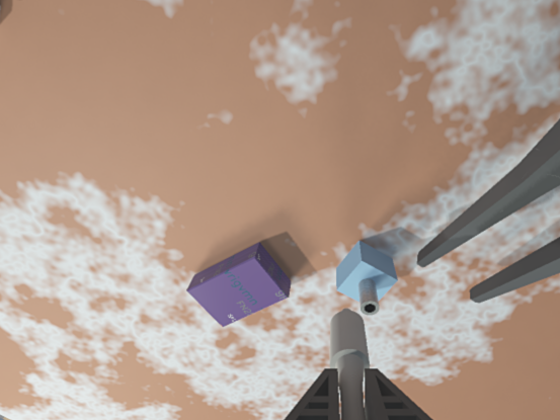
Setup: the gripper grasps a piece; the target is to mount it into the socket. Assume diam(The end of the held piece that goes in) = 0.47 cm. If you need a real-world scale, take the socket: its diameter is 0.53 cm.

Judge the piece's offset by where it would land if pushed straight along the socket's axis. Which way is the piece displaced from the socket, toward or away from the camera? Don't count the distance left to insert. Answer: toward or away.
toward
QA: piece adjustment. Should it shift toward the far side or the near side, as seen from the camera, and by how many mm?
Far side, 4 mm
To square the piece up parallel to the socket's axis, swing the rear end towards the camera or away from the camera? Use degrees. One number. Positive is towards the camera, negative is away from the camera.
-10
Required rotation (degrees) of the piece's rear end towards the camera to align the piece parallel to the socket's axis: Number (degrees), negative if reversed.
-10
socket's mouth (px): (369, 308)
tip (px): (346, 312)
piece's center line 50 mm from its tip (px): (352, 411)
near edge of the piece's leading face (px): (345, 307)
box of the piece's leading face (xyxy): [340, 307, 351, 317]
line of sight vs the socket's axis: 44 deg
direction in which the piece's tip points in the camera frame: [0.00, -0.29, 0.96]
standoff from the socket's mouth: 5 mm
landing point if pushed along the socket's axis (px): (345, 303)
